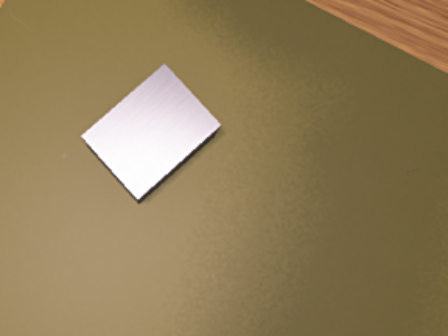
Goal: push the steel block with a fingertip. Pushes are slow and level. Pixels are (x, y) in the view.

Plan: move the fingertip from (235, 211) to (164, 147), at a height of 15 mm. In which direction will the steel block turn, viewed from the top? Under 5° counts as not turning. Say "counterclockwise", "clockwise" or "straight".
straight
